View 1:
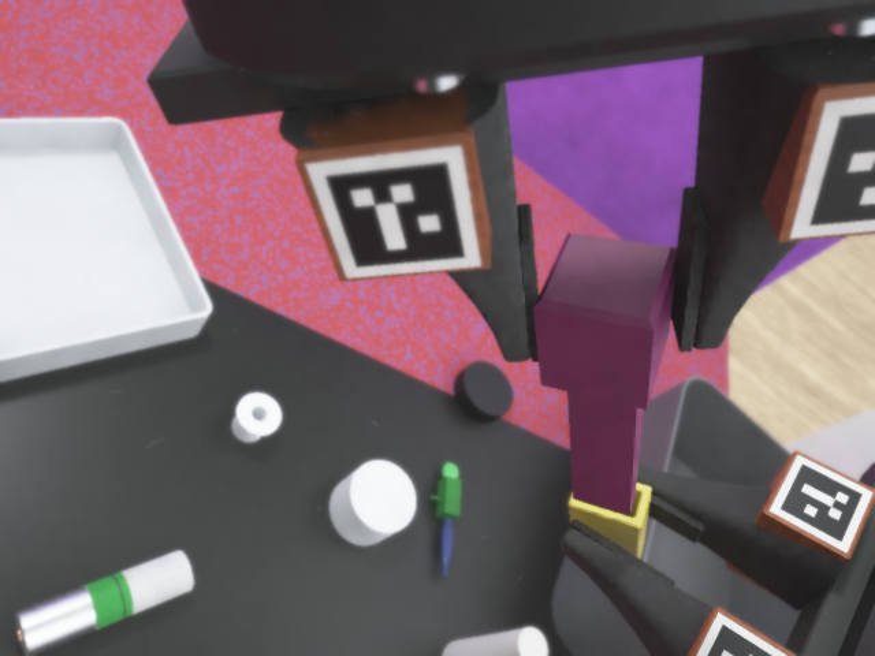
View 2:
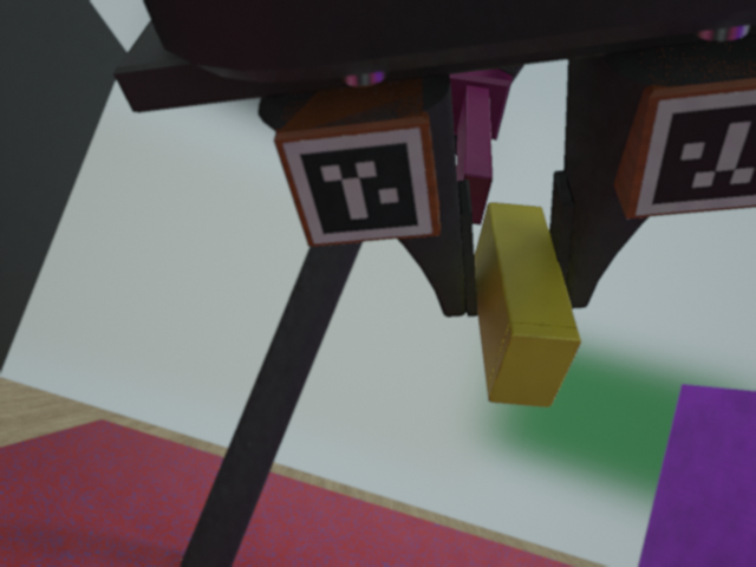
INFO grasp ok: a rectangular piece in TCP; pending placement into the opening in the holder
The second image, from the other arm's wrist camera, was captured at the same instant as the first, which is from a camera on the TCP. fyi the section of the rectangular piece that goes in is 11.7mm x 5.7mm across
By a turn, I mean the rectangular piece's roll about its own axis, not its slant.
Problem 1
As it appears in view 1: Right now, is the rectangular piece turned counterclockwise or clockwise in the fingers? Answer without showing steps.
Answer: Clockwise
